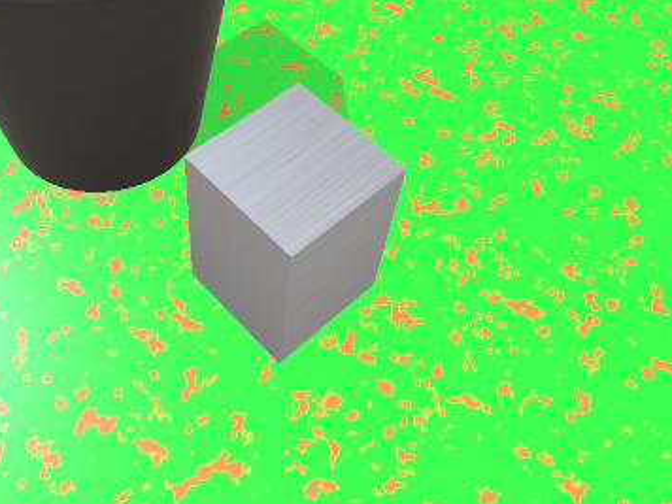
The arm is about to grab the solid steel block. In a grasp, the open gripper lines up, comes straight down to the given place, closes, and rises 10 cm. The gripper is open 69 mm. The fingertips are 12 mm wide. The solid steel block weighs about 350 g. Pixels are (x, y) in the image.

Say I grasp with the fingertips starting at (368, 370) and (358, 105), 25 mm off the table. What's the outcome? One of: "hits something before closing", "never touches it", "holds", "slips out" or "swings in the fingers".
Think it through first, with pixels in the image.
Way in: clear.
The fingers overlap it by 20 mm from their tips.
They meet a corner or a slope.
That's too steep for friction to hold.
Answer: slips out
